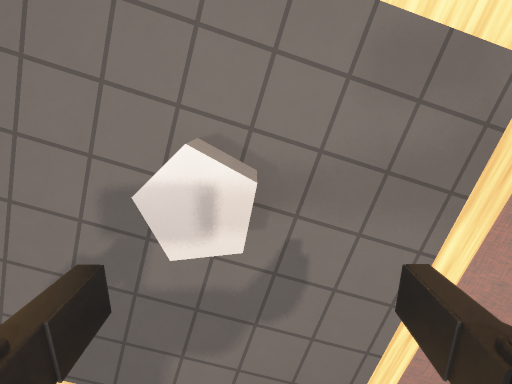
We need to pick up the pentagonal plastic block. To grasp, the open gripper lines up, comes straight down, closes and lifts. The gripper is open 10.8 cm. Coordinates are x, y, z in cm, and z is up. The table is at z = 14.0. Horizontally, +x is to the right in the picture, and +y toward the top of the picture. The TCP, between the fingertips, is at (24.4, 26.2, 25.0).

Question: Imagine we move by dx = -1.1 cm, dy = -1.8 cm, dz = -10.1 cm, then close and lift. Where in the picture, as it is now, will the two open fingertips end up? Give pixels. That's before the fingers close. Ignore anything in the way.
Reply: (164, 226) and (312, 226)

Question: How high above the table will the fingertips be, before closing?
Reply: 0.8 cm

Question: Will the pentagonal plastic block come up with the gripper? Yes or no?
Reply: Yes
